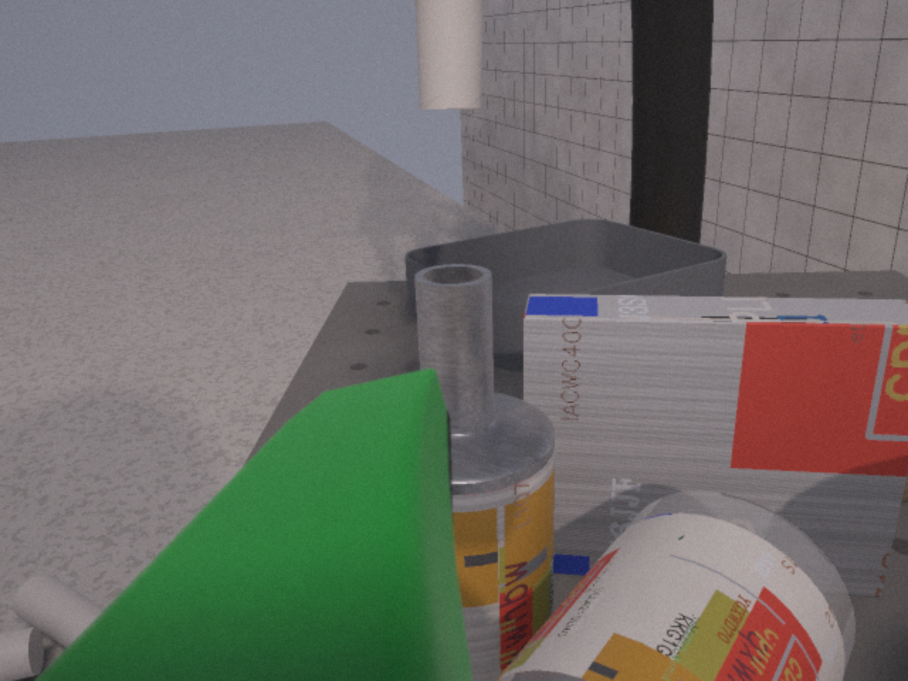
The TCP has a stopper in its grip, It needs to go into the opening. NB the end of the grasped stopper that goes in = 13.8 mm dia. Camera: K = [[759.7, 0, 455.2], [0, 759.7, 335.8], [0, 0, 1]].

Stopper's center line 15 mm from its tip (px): (449, 32)
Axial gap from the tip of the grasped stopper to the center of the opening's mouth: 38.4 mm
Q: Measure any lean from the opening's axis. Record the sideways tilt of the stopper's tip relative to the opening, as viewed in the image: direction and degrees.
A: Left, 1.5°
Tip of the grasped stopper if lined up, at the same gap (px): (446, 106)
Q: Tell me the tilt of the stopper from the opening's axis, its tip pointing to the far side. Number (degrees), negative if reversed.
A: -5.3
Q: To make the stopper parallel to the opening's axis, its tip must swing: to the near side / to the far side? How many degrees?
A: Far side, 5.3 degrees
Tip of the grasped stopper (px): (450, 109)
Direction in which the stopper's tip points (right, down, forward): [0.01, 0.96, 0.28]
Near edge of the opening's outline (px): (453, 283)
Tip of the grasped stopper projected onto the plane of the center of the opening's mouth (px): (456, 282)
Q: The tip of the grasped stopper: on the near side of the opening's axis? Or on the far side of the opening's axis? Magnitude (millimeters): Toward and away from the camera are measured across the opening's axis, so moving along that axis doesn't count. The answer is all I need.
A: Near side, 6.4 mm
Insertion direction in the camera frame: [0.03, 0.93, 0.37]
